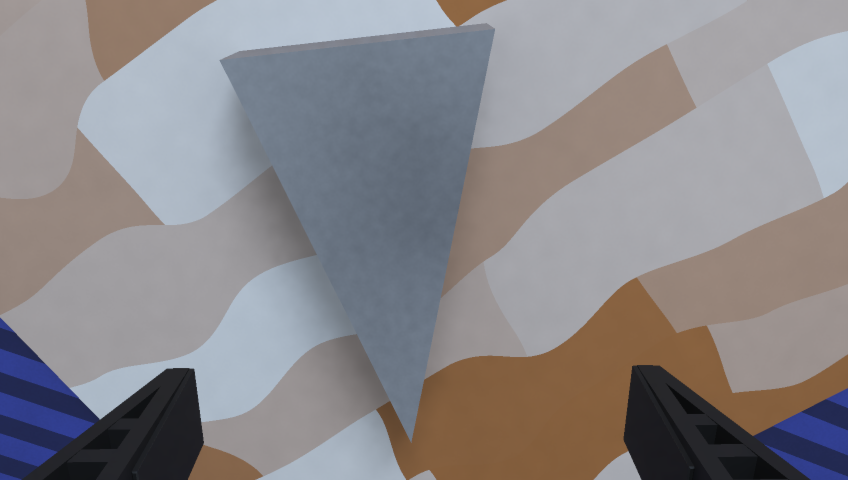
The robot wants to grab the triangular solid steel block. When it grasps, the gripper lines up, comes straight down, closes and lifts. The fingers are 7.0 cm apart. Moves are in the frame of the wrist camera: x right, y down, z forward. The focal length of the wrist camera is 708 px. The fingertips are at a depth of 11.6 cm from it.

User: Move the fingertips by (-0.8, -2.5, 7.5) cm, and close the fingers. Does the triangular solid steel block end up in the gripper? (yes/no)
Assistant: yes

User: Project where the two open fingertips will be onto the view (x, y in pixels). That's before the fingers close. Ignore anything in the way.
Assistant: (256, 246) and (517, 245)

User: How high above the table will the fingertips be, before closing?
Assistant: 0.6 cm

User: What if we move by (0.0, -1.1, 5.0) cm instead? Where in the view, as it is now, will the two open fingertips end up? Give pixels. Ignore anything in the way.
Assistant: (267, 309) and (565, 307)

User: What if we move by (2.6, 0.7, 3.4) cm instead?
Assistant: (371, 402) and (701, 400)
